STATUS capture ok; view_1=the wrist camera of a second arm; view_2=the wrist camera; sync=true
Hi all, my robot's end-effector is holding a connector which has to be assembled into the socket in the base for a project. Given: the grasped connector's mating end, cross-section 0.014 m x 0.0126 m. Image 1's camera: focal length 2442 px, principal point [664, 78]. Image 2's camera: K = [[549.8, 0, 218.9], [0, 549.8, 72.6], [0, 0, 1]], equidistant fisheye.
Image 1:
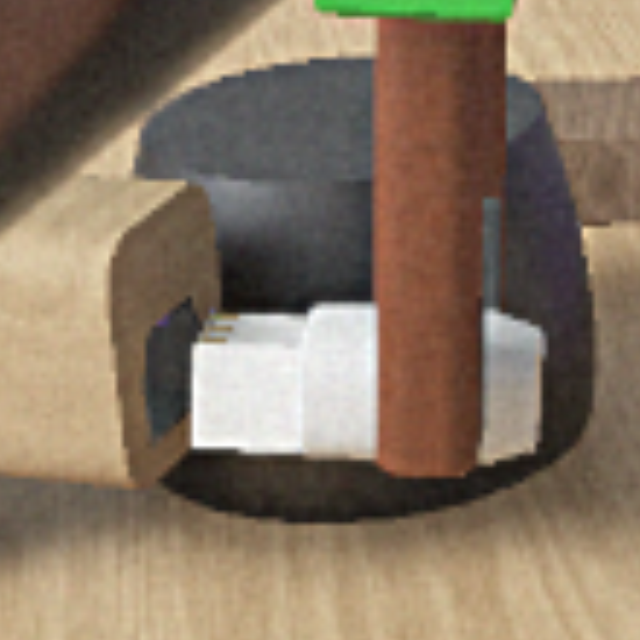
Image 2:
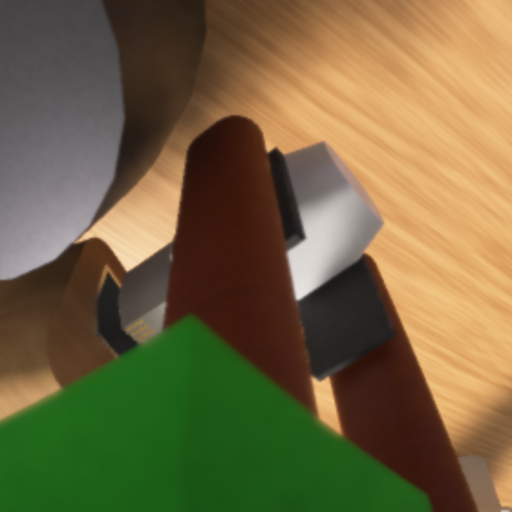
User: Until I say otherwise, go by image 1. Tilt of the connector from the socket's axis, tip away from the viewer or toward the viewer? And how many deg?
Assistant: 15° toward

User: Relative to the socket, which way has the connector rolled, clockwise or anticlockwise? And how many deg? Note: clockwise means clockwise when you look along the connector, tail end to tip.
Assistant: 1° clockwise

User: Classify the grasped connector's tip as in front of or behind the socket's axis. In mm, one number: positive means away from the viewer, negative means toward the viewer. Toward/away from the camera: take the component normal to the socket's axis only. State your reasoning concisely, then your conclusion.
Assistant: Image 1: tip at [202, 375], socket at [174, 368]
Image 2: tip at [147, 322], socket at [121, 324]
Let g be the gap along the axis, d the offset away from image 1's camera, and s the offset downward in image 1
s ≈ 0.6 mm
In image 1 it looks 3.5 mm out along the axis: 0.9 g + 0.44 d = 3.5
In image 2 it looks 0.8 mm across the axis (down is positive): -0.98 d - 0.19 s = 0.8
Solving: g = 4.3 mm, d = -0.9 mm
Final answer: -0.9
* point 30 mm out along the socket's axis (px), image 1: [402, 388]
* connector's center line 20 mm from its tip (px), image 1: [366, 382]
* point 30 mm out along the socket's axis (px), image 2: [290, 271]
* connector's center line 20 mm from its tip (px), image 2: [242, 261]
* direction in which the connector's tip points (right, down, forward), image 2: [-0.77, 0.62, 0.16]
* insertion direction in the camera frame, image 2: [-0.90, 0.40, 0.17]
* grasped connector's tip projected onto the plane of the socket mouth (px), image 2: [125, 328]
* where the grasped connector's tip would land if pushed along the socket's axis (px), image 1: [170, 372]
